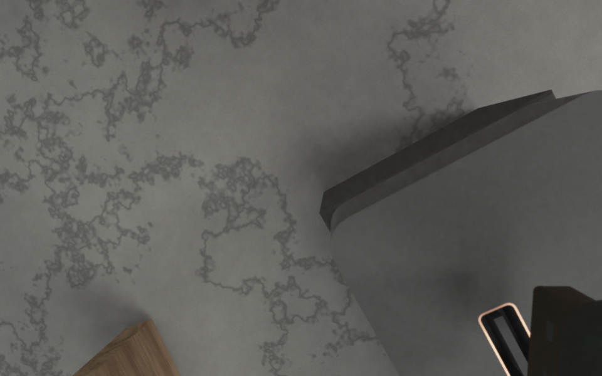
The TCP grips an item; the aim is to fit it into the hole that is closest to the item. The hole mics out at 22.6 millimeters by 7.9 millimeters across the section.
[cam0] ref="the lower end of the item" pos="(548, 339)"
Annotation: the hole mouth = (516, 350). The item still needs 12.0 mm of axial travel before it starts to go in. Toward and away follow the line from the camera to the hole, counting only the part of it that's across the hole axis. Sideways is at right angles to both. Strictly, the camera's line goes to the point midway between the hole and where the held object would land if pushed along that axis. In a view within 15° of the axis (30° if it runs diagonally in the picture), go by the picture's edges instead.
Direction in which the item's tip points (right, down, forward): [0.07, -0.12, 0.99]
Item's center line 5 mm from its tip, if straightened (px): (567, 357)
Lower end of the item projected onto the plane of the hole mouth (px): (512, 307)

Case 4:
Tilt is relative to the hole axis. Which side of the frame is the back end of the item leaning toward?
Right

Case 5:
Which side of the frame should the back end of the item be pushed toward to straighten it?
Left

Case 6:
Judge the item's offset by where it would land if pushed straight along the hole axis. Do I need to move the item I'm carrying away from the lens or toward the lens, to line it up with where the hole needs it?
I need to move it away from the lens.

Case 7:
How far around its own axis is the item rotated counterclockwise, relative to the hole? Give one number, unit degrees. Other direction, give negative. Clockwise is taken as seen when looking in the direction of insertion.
-28

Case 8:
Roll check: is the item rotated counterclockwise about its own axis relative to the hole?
No
